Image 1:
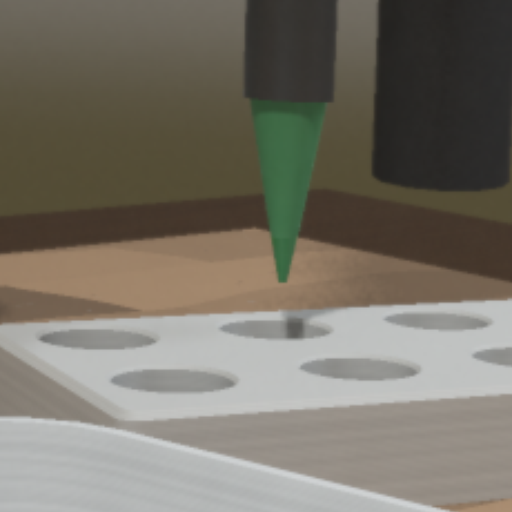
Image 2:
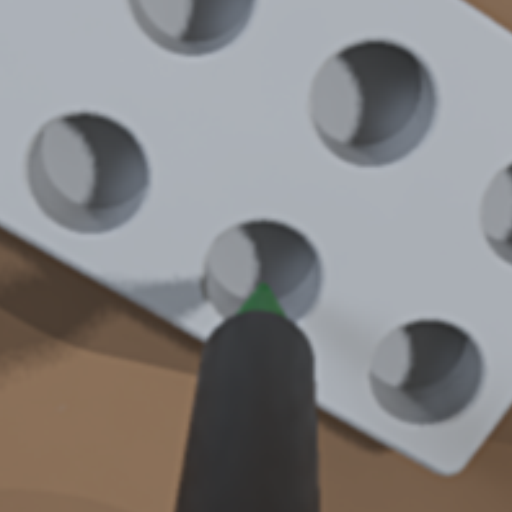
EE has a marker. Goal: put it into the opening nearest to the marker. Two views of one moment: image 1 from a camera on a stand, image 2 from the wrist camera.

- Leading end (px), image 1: [282, 282]
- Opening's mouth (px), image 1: [274, 327]
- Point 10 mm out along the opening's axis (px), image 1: [276, 280]
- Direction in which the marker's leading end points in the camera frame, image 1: [-0.06, 0.98, 0.20]
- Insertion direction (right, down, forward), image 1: [-0.06, 0.97, 0.24]
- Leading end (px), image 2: [263, 286]
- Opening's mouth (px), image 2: [262, 279]
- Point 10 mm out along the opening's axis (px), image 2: [263, 295]
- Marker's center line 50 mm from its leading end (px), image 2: [255, 395]
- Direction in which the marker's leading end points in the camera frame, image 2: [0.03, -0.46, 0.89]
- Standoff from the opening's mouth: 9.8 mm
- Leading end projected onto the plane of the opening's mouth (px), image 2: [262, 271]
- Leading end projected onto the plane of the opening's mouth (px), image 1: [280, 328]
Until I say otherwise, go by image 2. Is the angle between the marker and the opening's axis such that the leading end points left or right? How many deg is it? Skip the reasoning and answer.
Right, 2°
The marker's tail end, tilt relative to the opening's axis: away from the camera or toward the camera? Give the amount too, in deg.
Away, 1°
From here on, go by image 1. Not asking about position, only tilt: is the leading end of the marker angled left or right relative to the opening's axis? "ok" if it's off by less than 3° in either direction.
ok
